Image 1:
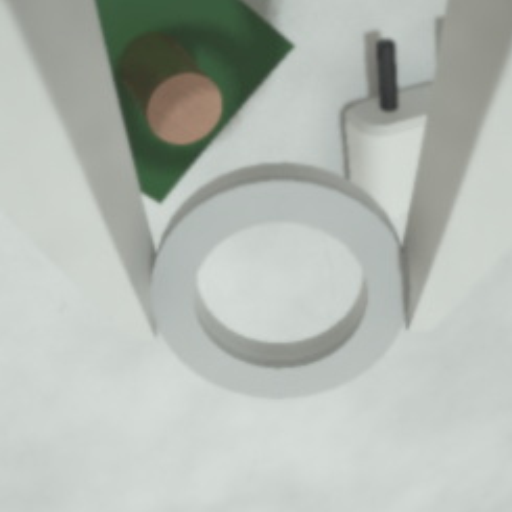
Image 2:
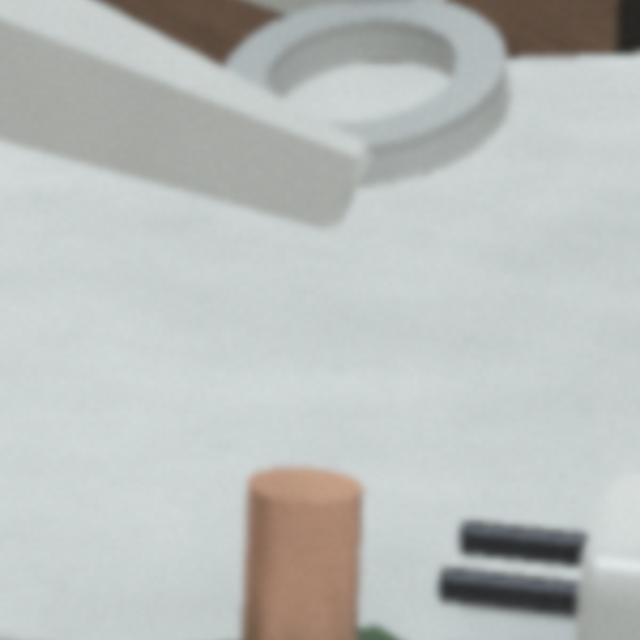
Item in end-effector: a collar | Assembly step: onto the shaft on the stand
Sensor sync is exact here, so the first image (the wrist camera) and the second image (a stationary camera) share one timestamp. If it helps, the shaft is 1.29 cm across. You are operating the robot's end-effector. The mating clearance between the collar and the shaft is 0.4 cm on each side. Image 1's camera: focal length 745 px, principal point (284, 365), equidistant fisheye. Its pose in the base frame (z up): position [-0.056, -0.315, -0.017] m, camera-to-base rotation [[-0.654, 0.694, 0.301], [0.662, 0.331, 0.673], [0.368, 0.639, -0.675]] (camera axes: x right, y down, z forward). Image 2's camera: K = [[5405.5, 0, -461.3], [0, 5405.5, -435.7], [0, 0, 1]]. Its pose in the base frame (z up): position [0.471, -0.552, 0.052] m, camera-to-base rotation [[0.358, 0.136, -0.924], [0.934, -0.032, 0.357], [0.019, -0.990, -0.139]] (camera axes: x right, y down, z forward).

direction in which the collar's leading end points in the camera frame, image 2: [0.20, 0.89, 0.41]
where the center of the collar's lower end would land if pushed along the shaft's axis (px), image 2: (353, 491)

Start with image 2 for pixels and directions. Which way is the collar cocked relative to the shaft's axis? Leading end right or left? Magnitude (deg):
10 deg right

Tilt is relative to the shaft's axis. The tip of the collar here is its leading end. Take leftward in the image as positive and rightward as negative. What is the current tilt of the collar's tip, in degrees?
-10°
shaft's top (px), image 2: (305, 484)
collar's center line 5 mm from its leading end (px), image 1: (280, 297)
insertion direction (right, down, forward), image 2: [-0.02, 0.99, 0.14]
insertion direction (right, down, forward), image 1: [-0.37, -0.64, 0.68]
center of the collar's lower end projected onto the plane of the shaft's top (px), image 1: (188, 137)
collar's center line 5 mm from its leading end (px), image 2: (362, 73)
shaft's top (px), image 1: (185, 109)
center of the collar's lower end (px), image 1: (279, 276)

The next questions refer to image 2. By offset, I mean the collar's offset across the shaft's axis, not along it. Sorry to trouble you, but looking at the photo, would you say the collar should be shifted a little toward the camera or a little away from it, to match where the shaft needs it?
away

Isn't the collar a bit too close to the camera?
Yes
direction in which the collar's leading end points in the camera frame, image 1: [-0.02, -0.62, 0.78]
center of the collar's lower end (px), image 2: (368, 112)

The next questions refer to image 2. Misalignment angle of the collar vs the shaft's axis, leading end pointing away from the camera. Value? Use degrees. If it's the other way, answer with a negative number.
+18

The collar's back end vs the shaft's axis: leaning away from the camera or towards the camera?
towards
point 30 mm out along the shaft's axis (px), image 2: (315, 221)
